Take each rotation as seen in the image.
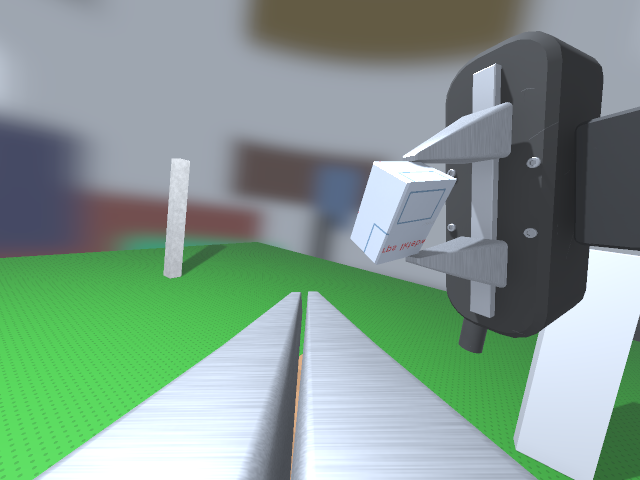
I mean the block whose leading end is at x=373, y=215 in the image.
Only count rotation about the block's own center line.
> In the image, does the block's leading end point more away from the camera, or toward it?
Toward
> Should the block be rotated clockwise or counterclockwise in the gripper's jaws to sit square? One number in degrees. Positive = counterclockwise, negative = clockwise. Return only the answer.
29.4
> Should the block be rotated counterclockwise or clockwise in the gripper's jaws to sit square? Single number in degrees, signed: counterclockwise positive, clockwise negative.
29.4
